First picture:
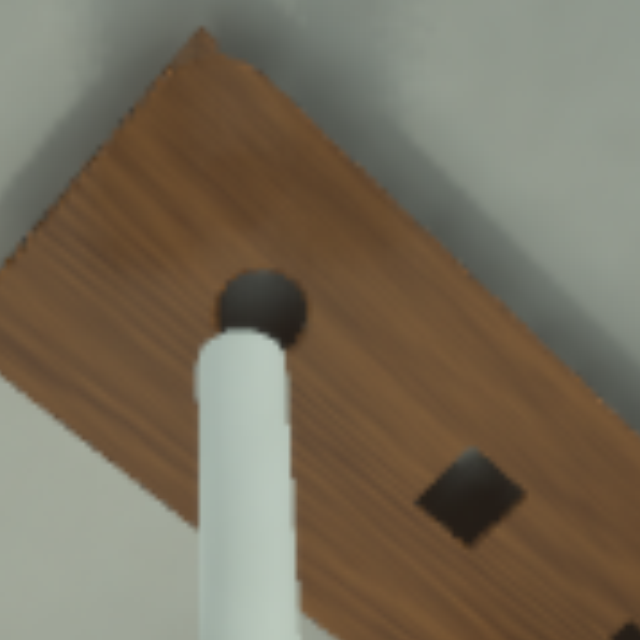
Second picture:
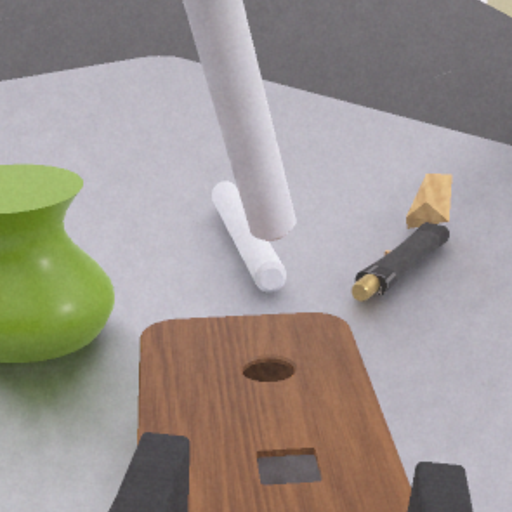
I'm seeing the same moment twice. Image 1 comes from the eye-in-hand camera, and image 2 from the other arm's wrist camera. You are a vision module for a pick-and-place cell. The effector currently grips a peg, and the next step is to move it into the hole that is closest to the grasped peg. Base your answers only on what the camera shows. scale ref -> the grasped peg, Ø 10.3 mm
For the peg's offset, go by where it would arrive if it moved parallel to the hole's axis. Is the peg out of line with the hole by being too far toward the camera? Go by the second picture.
No
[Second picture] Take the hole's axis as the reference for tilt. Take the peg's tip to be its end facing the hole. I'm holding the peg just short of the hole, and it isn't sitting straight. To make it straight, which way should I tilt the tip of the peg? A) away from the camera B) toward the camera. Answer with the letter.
B
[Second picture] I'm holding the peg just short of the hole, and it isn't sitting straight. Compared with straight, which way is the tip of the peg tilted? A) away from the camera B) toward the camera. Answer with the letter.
A
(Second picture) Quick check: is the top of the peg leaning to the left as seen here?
Yes.
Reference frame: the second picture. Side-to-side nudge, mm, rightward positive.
-2 mm
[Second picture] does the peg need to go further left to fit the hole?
yes
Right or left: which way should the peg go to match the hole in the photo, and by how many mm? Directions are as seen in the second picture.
Left, 2 mm
